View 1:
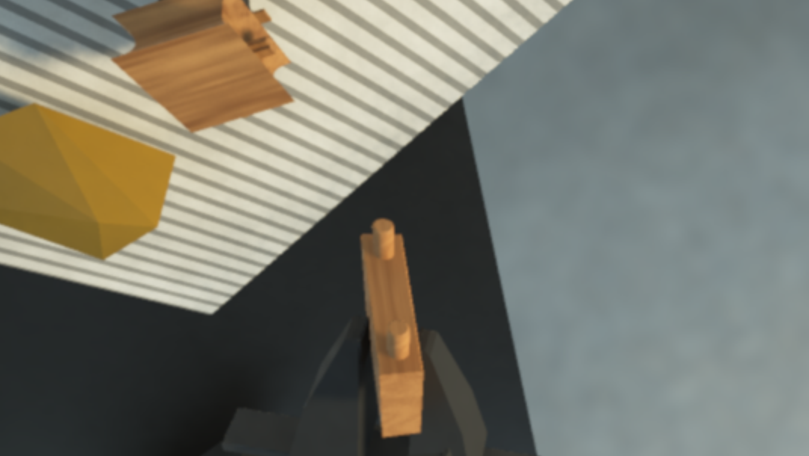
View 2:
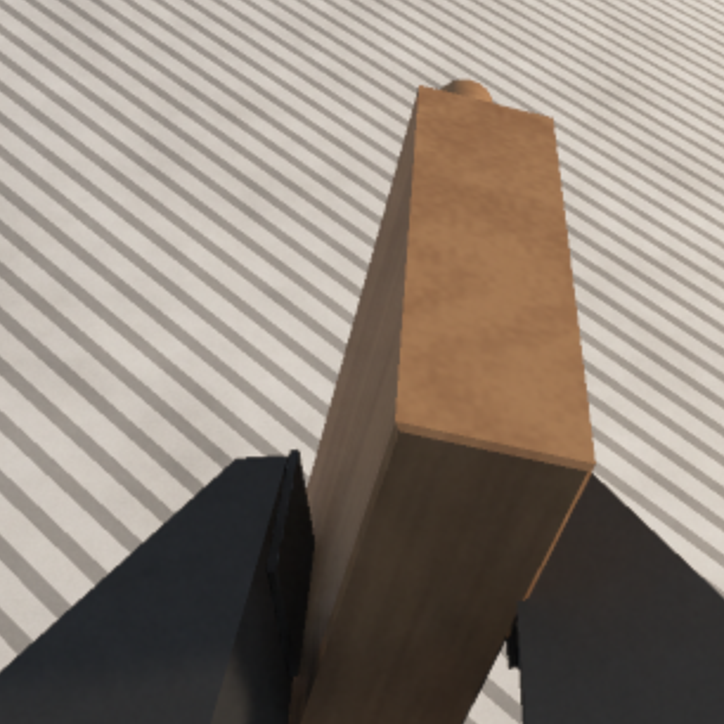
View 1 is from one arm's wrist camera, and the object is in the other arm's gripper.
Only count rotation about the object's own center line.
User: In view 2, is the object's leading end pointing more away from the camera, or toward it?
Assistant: away

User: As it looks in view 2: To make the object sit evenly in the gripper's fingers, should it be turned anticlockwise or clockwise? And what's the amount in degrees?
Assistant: 19.5° anticlockwise
